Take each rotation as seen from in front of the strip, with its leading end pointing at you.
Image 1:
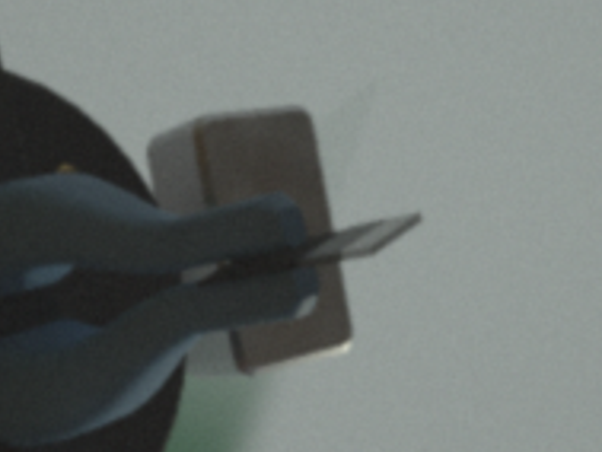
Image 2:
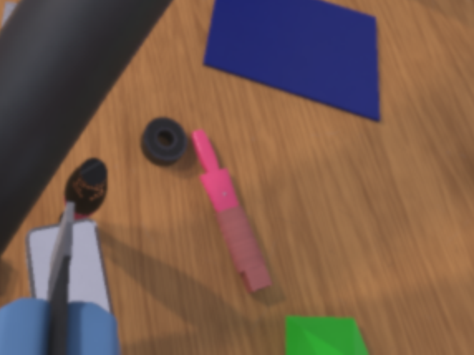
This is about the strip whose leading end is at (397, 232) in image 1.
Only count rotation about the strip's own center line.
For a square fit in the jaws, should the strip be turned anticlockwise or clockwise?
clockwise
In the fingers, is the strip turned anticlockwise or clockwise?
anticlockwise
